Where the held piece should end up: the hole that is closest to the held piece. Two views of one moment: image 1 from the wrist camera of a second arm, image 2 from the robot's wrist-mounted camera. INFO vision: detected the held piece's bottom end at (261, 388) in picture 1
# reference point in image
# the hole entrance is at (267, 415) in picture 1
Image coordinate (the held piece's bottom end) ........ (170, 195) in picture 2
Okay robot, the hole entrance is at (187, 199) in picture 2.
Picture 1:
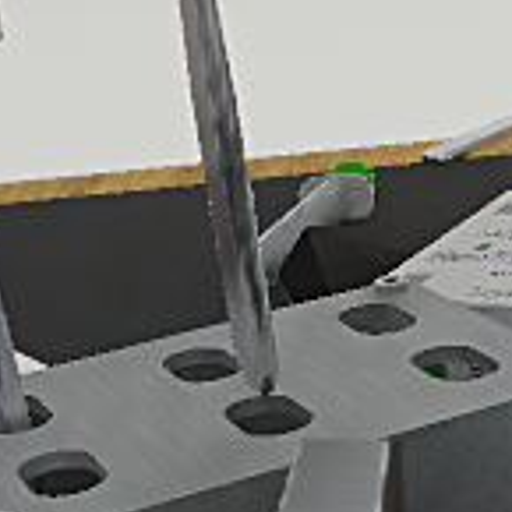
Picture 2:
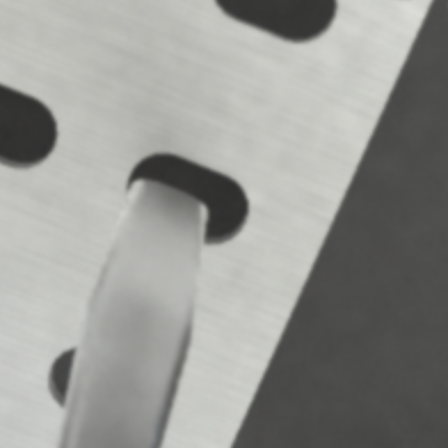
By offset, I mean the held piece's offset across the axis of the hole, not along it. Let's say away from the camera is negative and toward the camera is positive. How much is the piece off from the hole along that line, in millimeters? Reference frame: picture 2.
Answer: +1 mm
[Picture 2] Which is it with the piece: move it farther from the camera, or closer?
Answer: Move it farther from the camera, 1 mm.
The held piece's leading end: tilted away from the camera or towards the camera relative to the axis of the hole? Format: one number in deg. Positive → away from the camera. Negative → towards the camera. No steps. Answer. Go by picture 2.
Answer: 0
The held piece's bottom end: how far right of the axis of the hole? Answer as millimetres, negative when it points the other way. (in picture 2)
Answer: -3
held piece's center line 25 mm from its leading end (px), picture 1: (236, 238)
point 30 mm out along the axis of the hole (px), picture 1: (237, 235)
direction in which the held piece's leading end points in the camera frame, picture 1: [0.10, 0.91, 0.40]
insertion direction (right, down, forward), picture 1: [0.10, 0.91, 0.41]
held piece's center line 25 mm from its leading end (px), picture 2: (155, 256)
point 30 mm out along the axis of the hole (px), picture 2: (174, 273)
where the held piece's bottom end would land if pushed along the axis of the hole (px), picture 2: (171, 188)
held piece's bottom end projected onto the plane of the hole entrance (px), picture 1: (265, 408)
